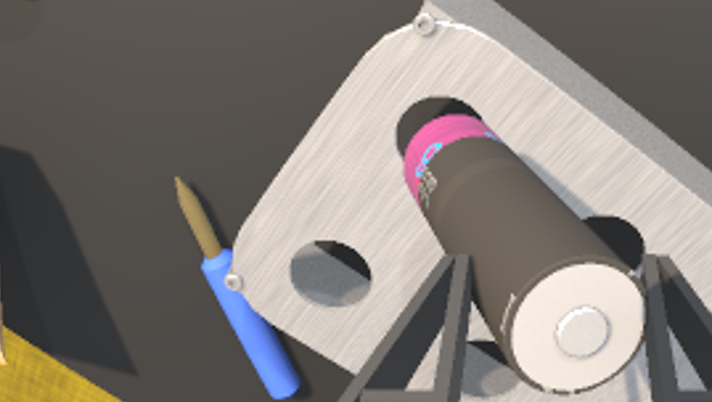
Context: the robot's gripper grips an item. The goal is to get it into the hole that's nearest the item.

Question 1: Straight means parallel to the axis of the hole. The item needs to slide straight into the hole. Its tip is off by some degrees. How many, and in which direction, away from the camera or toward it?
13 degrees, away from the camera.

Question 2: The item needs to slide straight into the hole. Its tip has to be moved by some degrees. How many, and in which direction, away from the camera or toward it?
13 degrees, toward the camera.

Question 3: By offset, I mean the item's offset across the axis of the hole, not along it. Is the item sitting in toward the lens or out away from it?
in

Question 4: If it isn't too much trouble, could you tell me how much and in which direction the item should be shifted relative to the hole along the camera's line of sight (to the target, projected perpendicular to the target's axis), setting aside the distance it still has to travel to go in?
7 mm away from the camera

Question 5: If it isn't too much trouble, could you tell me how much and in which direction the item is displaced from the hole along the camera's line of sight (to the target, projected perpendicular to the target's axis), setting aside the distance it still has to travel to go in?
7 mm toward the camera

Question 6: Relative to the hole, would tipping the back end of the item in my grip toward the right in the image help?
No

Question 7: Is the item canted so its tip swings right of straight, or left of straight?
Left

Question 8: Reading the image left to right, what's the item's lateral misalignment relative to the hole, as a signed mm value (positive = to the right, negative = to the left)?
+3 mm
